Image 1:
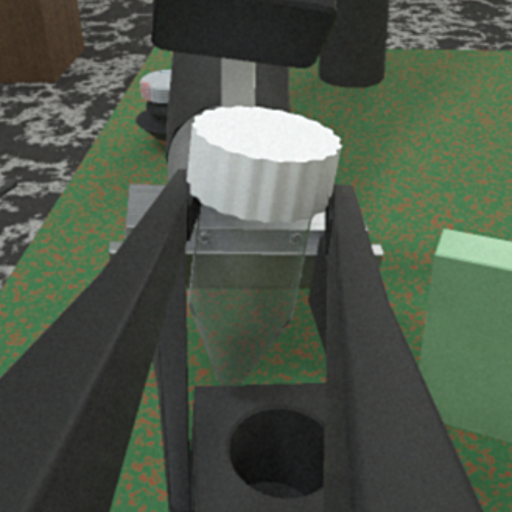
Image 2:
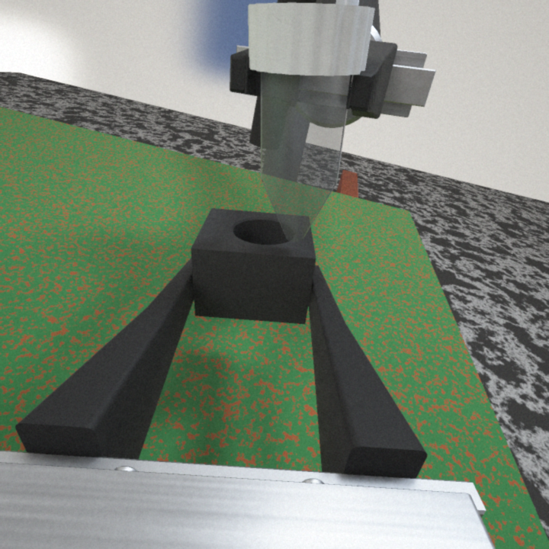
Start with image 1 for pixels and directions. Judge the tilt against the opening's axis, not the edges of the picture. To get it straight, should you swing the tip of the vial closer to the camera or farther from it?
farther

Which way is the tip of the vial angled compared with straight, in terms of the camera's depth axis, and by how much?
Toward the camera, 5°

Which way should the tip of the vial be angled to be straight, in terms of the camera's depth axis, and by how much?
Away from the camera, 5°

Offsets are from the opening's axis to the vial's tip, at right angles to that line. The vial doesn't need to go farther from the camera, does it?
No, it doesn't.

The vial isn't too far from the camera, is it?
Yes, it is.

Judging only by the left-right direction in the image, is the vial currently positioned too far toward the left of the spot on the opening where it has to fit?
Yes

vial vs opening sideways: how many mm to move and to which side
15.3 mm, right

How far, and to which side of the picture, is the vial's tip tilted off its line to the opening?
2° to the left

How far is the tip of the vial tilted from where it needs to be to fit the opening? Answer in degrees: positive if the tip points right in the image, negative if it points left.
-2°
